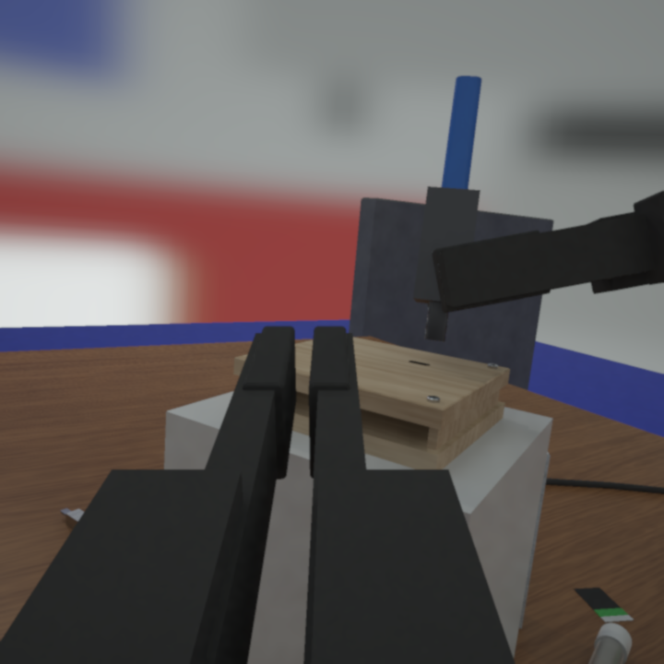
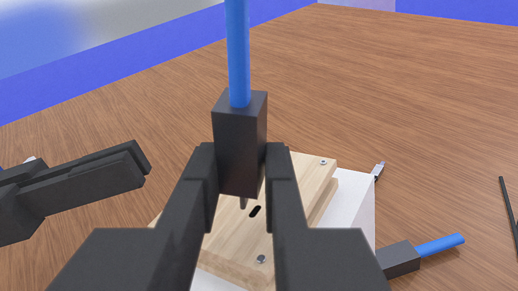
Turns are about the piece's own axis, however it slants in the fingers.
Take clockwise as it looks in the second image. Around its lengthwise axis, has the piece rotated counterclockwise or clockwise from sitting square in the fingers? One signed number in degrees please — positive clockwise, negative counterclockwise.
+12

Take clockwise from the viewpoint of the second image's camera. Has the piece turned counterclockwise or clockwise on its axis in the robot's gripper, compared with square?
clockwise

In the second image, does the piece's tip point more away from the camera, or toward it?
away
